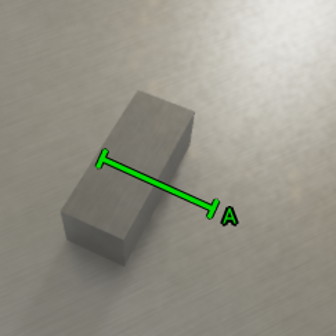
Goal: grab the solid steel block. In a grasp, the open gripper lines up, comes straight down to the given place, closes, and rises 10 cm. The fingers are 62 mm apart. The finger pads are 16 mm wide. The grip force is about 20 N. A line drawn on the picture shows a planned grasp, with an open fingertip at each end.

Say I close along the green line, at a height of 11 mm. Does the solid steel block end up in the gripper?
Yes
